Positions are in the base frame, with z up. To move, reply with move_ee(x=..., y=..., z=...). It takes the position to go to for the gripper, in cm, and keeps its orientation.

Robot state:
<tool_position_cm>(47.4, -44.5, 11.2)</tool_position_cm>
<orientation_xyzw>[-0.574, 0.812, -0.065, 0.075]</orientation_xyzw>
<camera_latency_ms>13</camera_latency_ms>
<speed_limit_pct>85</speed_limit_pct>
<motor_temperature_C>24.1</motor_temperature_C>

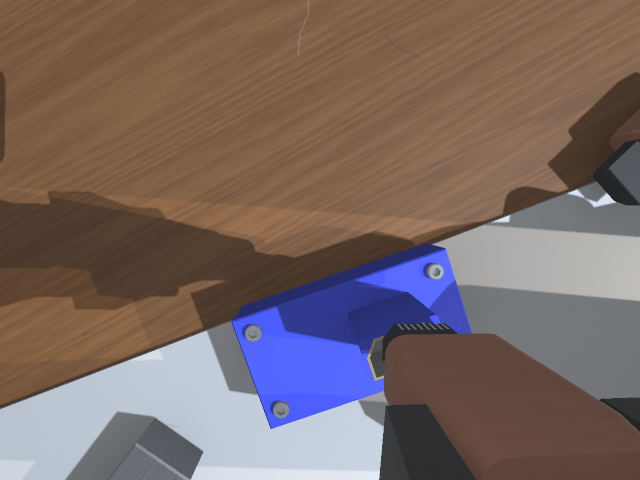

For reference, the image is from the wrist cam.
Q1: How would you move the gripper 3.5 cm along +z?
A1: move_ee(x=47.4, y=-44.5, z=14.7)
